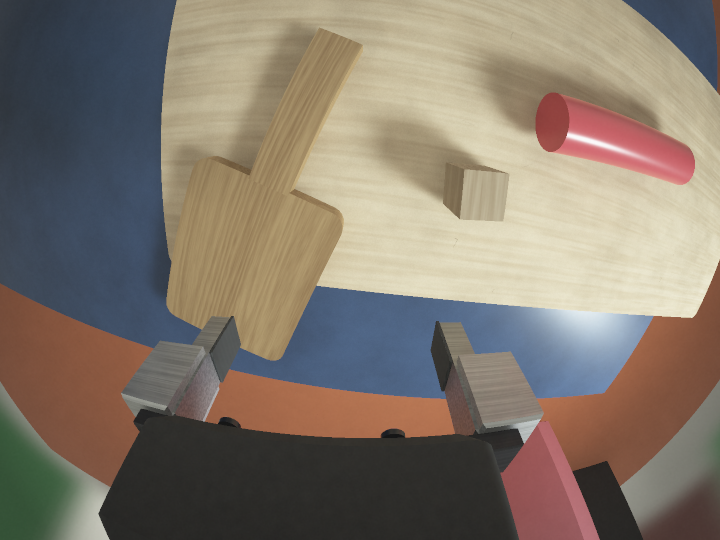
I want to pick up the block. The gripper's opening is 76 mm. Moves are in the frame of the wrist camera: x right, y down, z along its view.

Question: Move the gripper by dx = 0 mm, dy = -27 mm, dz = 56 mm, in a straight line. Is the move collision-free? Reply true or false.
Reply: true

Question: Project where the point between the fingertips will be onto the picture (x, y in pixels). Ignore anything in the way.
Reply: (342, 265)
